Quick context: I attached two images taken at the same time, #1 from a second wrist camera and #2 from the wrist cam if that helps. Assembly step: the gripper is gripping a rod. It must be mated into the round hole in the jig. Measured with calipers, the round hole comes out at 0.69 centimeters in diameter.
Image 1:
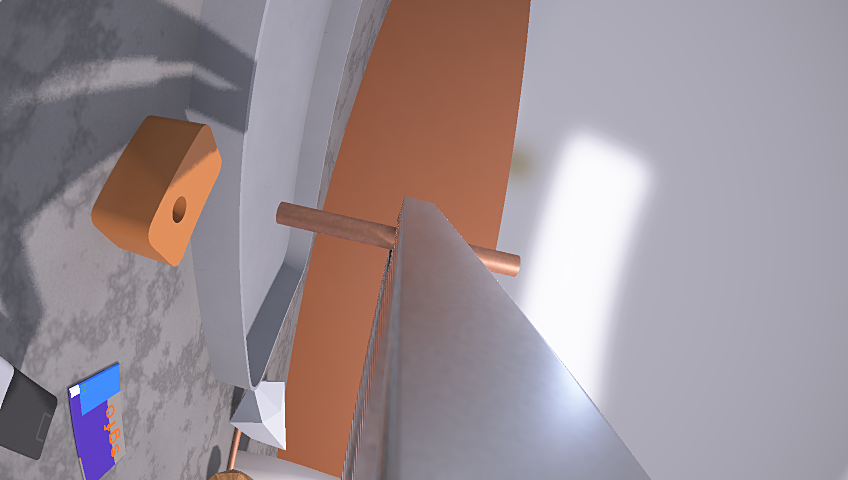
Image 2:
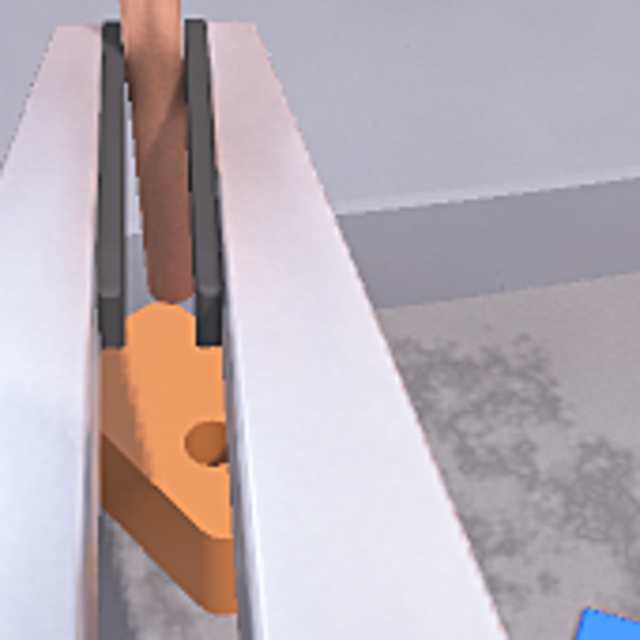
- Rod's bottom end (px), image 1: (280, 212)
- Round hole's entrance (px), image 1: (179, 209)
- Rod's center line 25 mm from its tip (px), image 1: (382, 235)
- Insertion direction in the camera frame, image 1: [-0.96, -0.23, -0.16]
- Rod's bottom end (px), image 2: (172, 284)
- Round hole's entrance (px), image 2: (212, 443)
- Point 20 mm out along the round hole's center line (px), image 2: (214, 342)
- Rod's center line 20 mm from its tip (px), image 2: (162, 161)
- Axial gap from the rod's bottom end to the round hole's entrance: 27.1 mm
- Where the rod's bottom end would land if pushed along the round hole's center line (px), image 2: (173, 427)
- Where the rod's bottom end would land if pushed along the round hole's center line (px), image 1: (184, 189)
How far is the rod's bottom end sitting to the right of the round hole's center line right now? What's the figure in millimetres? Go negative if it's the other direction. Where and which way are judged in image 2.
-4.7
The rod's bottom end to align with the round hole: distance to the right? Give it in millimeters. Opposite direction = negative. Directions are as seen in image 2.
4.7
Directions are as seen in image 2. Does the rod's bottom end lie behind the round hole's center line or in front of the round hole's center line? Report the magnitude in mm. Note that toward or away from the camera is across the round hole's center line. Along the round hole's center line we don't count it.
2.4 mm behind
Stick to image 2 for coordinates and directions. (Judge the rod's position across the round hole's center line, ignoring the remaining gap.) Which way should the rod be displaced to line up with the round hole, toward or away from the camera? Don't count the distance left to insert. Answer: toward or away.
toward
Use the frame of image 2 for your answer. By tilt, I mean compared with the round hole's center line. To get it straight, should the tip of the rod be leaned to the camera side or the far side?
Lean it 4° to the camera side.
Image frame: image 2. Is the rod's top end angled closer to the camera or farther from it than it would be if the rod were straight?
It's angled closer to the camera.
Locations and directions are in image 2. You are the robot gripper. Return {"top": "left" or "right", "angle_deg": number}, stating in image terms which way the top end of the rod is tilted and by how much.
{"top": "left", "angle_deg": 2}
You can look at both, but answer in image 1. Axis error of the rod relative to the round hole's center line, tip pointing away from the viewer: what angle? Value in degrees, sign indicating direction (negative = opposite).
5
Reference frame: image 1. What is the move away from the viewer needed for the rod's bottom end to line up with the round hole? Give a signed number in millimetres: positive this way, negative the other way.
-0.2
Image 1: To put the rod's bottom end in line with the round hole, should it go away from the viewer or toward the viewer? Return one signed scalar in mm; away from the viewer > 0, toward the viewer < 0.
-0.2
